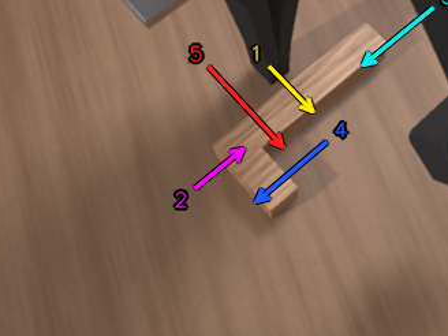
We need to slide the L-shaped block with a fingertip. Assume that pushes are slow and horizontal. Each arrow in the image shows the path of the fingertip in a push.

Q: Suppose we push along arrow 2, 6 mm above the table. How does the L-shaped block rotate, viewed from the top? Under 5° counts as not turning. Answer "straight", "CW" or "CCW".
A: straight
